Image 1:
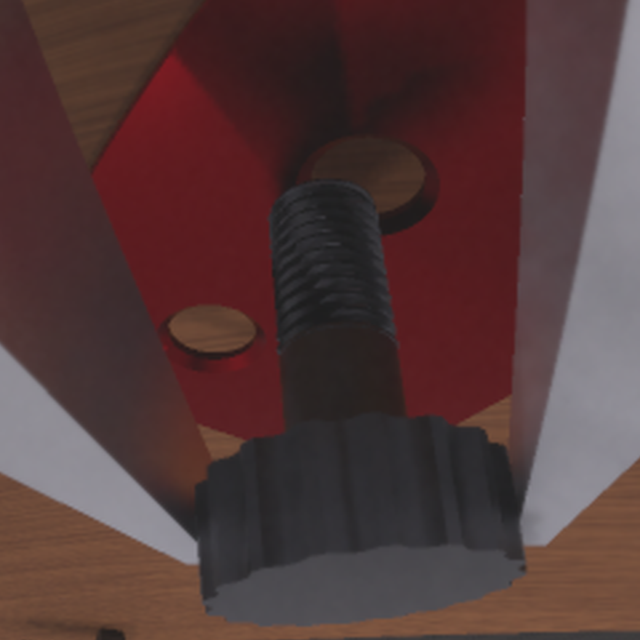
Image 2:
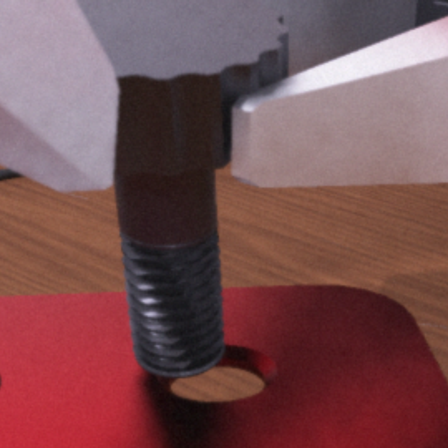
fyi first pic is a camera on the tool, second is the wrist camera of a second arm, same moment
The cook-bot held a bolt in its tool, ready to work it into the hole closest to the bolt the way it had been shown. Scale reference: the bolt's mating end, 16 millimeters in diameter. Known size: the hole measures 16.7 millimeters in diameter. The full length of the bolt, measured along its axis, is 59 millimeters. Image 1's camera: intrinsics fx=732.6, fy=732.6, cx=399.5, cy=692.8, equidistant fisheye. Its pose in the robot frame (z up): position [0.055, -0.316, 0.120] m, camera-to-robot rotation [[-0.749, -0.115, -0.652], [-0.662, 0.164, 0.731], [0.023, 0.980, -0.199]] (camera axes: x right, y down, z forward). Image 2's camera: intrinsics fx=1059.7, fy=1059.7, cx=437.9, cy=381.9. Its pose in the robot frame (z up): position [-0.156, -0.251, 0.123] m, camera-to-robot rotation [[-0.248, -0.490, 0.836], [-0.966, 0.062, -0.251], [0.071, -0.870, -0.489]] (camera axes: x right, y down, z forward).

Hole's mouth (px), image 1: (368, 188)
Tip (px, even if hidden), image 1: (322, 211)
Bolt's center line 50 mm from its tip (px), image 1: (357, 524)
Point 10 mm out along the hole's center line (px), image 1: (368, 231)
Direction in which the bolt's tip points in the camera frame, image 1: [-0.12, -0.99, 0.07]
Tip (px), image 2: (179, 352)
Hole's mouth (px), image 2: (217, 371)
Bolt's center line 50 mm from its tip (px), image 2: (156, 81)
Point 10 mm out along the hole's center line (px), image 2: (215, 320)
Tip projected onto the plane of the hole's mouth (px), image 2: (180, 364)
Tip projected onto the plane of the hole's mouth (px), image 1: (323, 202)
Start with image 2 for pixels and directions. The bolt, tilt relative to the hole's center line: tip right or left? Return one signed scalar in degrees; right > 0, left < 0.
1
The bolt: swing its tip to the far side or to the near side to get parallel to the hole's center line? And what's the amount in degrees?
Near side, 9°
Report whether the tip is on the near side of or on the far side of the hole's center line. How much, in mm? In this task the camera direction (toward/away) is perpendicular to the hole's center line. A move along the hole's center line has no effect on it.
Far side, 3.2 mm
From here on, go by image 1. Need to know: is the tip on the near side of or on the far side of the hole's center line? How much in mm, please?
Far side, 2.9 mm
